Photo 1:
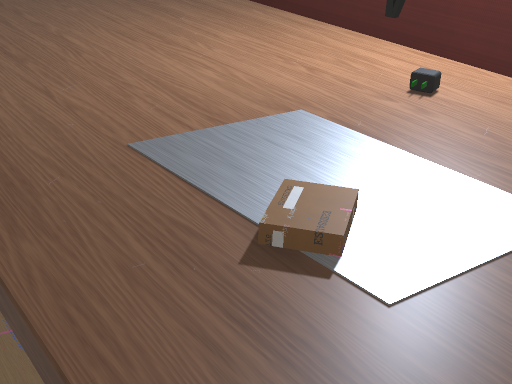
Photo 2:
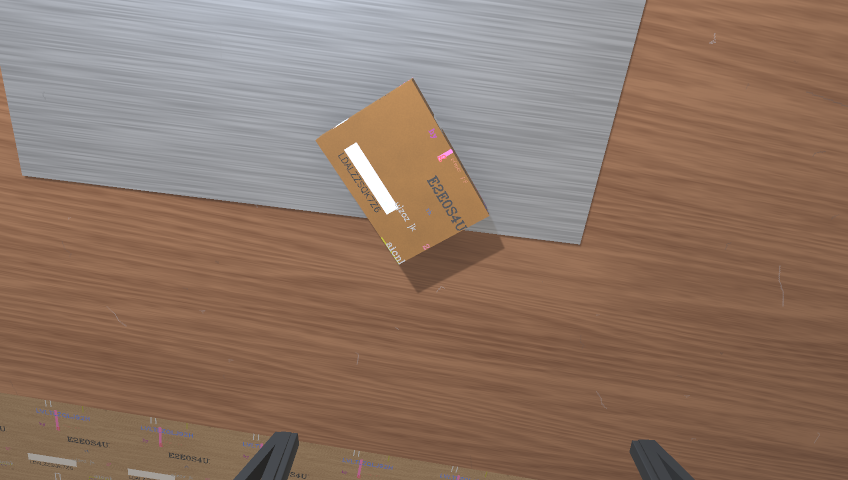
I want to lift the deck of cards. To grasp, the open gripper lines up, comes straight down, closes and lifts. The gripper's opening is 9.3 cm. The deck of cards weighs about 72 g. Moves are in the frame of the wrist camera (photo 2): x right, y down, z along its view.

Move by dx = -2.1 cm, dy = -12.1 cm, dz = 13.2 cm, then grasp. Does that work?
No.

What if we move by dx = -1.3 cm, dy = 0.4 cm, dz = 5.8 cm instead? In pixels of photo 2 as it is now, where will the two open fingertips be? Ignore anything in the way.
[303, 389] and [535, 394]

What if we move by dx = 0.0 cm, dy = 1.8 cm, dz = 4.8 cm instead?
[331, 433] and [575, 438]
